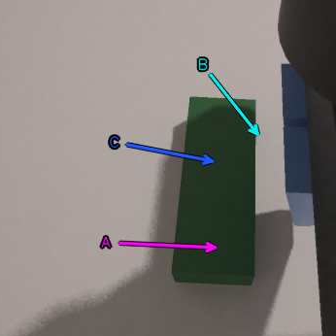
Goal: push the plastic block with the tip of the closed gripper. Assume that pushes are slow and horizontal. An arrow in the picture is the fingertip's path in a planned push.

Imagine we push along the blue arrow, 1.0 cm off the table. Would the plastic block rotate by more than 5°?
Yes

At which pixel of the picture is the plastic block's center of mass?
[218, 184]
